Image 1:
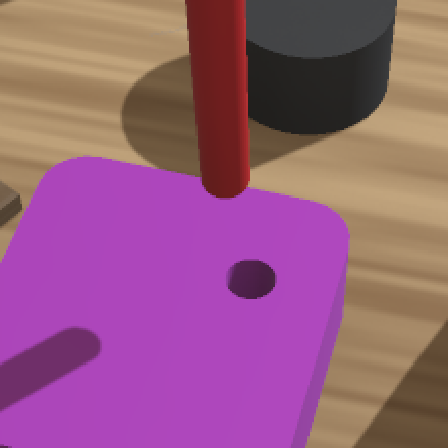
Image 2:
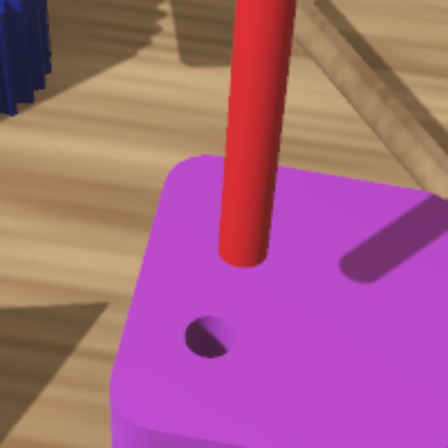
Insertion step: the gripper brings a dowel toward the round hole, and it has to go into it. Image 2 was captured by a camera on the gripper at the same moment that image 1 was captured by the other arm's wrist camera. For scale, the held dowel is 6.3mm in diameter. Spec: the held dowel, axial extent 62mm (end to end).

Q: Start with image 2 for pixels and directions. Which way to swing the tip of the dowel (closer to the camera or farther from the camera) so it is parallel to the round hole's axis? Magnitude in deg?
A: farther, 8°
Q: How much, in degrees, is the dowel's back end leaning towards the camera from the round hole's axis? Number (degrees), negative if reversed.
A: -8
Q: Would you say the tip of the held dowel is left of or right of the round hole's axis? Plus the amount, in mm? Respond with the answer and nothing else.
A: right, 3 mm
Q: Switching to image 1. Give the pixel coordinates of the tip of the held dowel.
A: (225, 177)
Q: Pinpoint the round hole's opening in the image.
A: (250, 279)
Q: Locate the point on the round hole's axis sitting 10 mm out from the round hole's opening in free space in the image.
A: (250, 233)
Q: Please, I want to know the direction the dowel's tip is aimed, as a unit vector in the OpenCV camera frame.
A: [-0.02, 0.45, 0.89]
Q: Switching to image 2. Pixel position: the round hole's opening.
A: (209, 336)
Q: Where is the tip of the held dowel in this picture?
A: (242, 250)
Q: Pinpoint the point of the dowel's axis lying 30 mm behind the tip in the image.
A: (261, 49)
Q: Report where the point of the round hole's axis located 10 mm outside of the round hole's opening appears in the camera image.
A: (213, 294)
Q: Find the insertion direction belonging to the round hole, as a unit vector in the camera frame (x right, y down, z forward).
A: [-0.07, 0.58, 0.81]
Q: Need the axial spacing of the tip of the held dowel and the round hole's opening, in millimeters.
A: 20 mm
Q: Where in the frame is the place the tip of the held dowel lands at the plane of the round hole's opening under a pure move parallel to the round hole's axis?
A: (233, 339)
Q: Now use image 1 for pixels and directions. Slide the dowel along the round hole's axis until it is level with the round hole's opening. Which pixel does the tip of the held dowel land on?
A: (227, 275)
